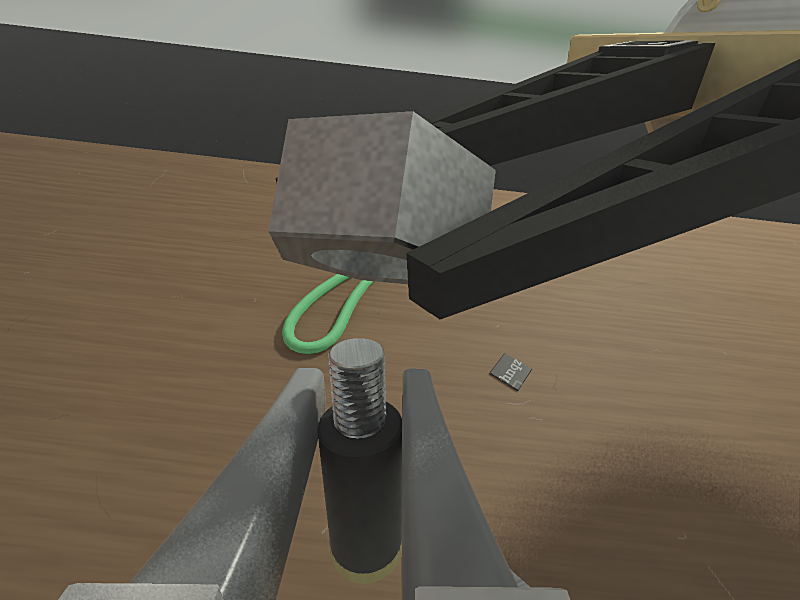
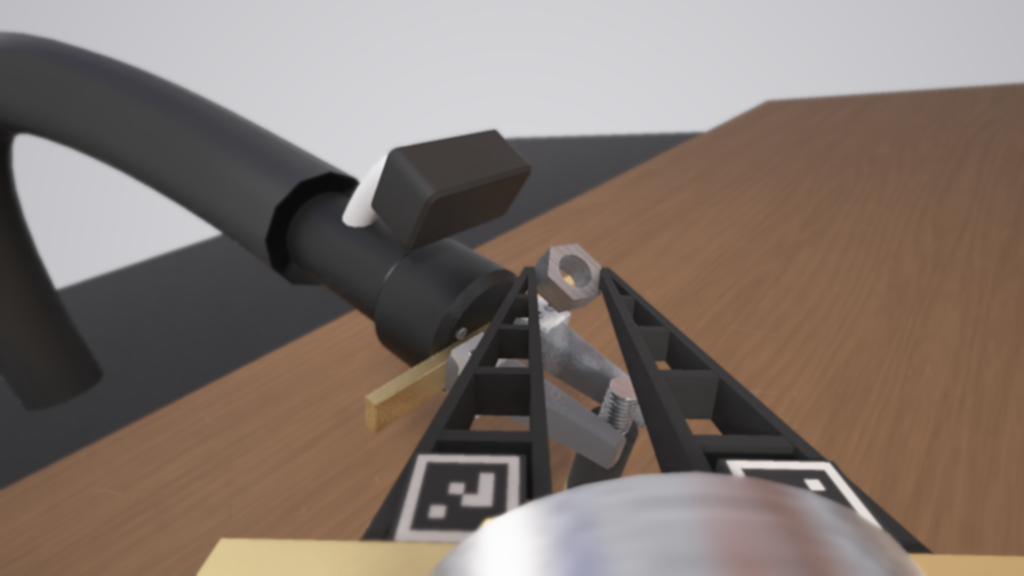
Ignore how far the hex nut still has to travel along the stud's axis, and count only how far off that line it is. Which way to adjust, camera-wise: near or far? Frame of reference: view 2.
Near.
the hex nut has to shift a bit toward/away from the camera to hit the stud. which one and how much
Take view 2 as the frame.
toward, 5.8 mm
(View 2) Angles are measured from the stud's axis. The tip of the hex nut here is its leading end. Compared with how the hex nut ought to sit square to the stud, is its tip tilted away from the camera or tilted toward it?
Away from the camera
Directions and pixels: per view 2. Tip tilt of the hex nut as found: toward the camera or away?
As found, the tip is tilted 20° away from the camera.
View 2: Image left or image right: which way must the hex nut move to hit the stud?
Image right
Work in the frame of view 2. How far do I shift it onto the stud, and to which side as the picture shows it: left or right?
31.3 mm to the right
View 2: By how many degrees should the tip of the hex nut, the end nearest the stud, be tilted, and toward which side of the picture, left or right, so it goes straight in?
24° to the right
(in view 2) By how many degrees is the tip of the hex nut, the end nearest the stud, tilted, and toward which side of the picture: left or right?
24° to the left
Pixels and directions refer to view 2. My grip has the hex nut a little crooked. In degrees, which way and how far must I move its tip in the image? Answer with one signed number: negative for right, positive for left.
-24°
